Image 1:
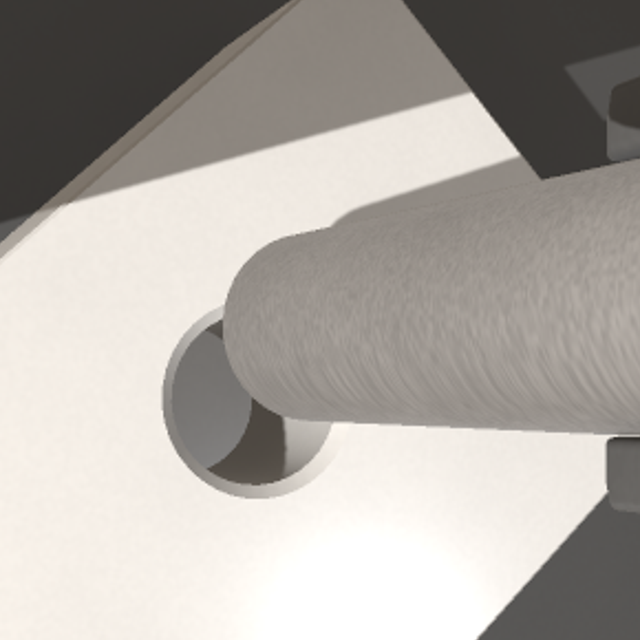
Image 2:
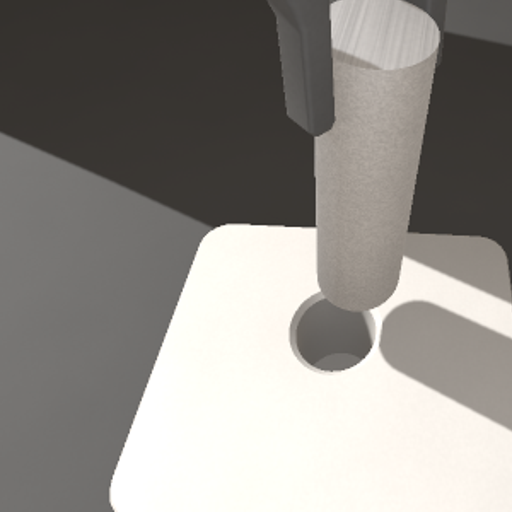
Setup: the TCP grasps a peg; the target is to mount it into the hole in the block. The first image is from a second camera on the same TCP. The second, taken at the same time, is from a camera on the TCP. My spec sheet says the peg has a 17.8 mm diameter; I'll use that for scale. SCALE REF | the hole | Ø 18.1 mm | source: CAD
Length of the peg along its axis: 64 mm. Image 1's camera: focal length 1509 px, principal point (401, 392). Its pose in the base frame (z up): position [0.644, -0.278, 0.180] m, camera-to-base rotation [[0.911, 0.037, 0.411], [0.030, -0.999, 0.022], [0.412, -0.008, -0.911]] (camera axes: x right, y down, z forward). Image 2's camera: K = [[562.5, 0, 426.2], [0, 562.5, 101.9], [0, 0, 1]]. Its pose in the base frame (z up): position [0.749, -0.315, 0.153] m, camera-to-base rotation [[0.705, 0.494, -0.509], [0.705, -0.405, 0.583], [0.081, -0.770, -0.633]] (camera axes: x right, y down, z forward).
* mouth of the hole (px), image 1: (259, 398)
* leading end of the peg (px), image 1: (310, 327)
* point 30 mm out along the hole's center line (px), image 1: (373, 397)
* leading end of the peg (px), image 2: (358, 272)
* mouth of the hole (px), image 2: (336, 328)
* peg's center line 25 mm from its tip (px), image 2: (364, 201)
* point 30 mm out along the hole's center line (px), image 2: (333, 248)
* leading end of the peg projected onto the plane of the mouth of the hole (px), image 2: (358, 309)
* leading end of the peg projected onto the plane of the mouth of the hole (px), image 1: (259, 334)

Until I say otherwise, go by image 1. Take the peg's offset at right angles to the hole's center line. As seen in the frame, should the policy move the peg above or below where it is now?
Below

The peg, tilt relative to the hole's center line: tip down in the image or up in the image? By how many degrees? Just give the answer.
1 deg up

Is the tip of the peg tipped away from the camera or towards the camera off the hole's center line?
towards

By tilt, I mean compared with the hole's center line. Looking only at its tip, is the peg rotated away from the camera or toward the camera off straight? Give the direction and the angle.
Toward the camera, 4°

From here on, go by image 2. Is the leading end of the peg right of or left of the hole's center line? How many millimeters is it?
5.1 mm right

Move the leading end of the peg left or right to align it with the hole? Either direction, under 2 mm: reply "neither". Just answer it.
left

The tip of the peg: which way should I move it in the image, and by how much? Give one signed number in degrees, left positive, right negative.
-2°

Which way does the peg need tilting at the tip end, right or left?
Right
